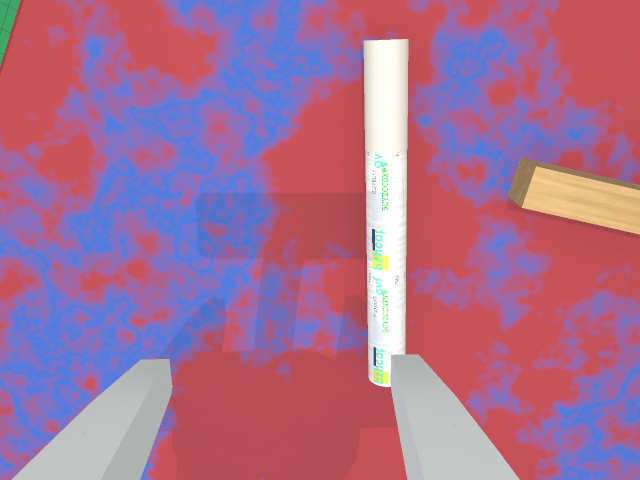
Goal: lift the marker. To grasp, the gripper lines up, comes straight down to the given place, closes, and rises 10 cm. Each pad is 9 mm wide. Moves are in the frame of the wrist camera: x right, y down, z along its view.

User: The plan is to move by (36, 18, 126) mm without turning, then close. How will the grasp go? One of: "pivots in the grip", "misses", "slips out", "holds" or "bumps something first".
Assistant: holds
